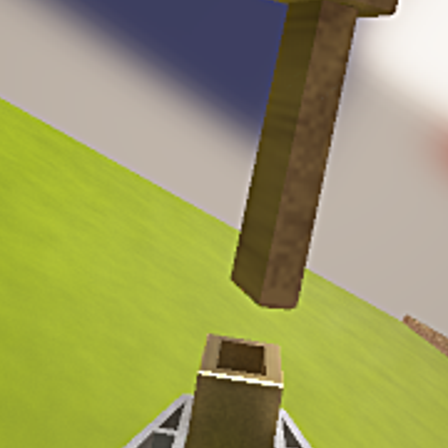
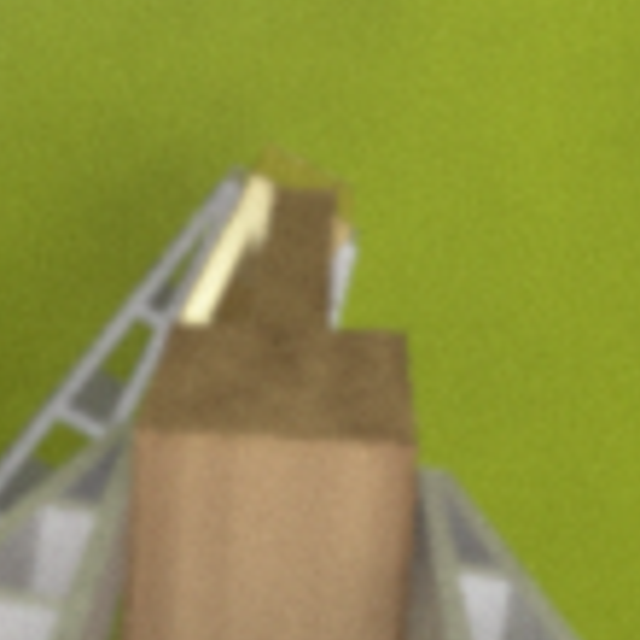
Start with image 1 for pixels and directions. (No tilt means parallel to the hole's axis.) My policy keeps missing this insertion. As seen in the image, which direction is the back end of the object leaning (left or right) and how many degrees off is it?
Right, 3 degrees
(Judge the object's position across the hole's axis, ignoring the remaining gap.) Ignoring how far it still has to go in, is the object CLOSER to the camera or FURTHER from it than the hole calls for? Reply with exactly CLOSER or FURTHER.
FURTHER
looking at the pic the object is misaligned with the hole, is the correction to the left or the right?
to the left
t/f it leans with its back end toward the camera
true
